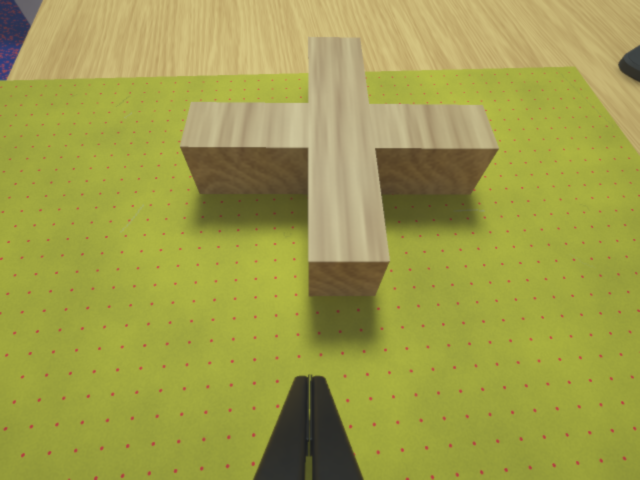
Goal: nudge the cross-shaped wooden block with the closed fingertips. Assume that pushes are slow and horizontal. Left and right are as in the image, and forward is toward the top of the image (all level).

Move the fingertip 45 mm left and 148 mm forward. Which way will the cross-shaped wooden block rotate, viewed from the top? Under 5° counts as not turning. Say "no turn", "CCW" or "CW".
CW
